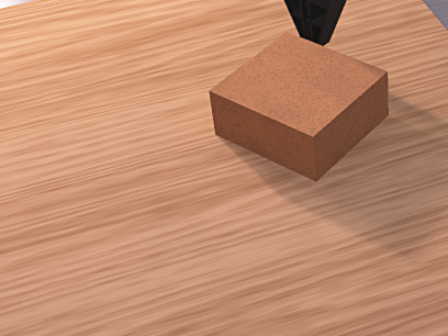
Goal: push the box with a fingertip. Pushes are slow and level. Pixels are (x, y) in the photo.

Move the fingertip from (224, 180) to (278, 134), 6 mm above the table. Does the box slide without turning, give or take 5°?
Yes.
